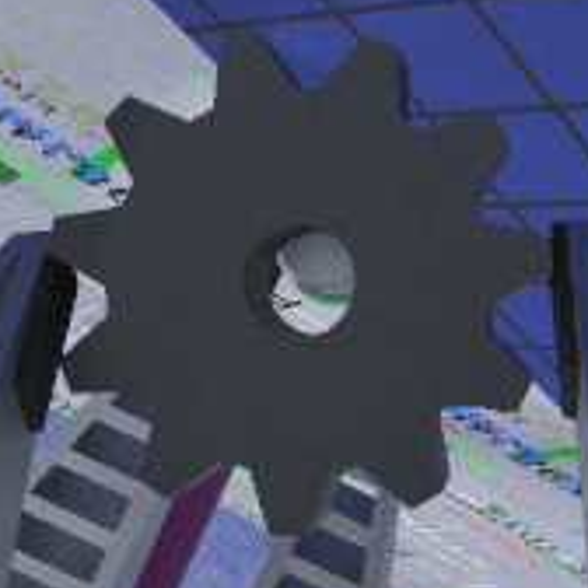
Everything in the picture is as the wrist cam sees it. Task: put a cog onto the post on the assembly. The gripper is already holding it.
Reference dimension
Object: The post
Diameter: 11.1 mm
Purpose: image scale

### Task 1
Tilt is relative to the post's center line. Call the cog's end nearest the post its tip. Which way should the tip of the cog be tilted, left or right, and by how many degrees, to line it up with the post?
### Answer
Left, 2 degrees
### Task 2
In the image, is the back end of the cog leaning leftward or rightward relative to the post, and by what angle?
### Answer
Leftward, 2°
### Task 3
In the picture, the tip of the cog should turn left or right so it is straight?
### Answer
left
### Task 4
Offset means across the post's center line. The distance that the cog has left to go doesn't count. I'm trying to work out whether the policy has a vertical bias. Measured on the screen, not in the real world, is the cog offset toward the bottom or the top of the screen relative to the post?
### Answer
Bottom
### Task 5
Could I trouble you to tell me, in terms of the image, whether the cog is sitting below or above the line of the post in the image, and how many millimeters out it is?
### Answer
Below, 4.5 mm
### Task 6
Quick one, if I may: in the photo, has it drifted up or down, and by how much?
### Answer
Down, 4.5 mm
